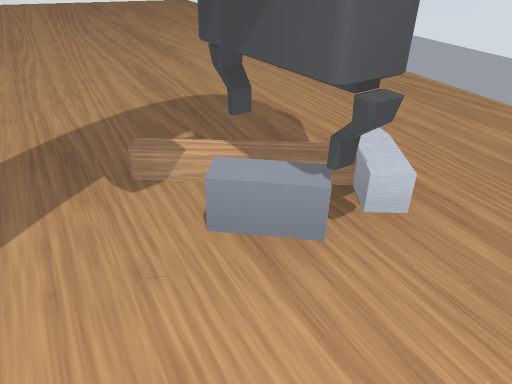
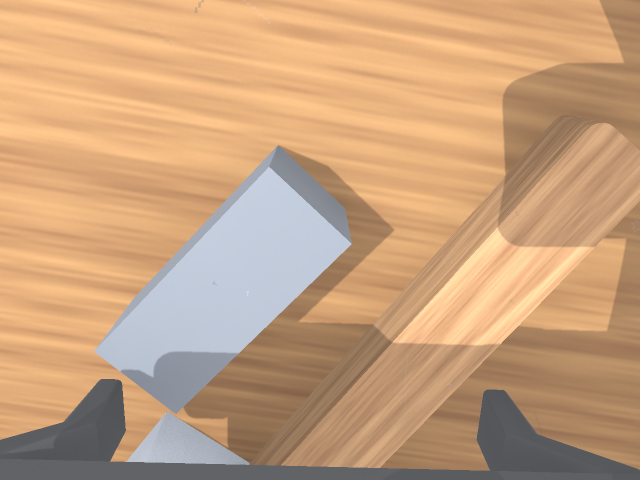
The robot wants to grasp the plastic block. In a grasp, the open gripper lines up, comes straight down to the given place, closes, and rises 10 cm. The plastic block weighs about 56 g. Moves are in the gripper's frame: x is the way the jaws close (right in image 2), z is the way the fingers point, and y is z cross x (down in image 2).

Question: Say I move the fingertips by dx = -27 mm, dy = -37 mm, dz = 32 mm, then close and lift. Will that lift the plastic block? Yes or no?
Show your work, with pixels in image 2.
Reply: Open fingertips: (55, 225) and (372, 235)
Their height above the table: 10 mm
Way in: clear.
The fingers overlap it by 24 mm from their tips.
Width at the pads: 42 mm
Once gripped, the pads press on it head-on.
Weight: about 56 g
Center of mass: (228, 274), 14 mm horizontally from the middle of where it's gripped
The pads can hold that.
Answer: Yes

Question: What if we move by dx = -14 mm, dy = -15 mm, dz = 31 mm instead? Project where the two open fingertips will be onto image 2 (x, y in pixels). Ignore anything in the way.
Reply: (106, 301) and (410, 310)
